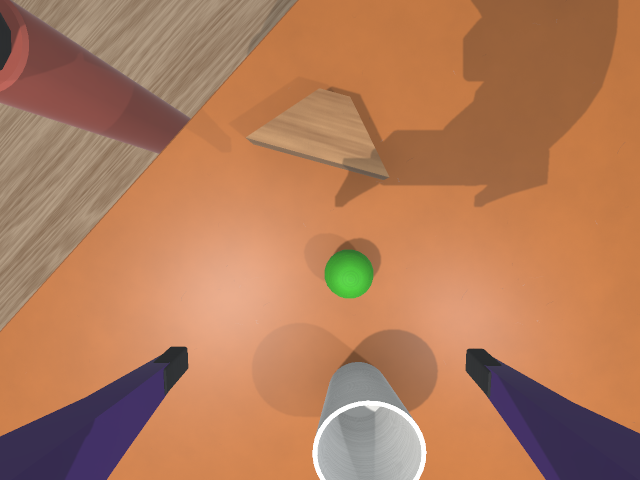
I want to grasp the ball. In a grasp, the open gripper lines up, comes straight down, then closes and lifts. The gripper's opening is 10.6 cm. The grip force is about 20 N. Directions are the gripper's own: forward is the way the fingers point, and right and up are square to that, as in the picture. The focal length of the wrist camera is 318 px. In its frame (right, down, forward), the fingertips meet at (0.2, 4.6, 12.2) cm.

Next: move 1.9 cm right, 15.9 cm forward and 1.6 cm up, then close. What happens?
It slips out of the fingers as they lift.

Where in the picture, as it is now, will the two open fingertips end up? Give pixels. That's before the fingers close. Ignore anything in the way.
(287, 255) and (408, 255)

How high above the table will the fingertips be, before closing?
2.6 cm

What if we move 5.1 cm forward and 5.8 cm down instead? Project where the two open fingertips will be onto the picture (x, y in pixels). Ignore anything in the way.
(231, 413) and (420, 415)

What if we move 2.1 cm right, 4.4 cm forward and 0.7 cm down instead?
(264, 330) and (468, 332)
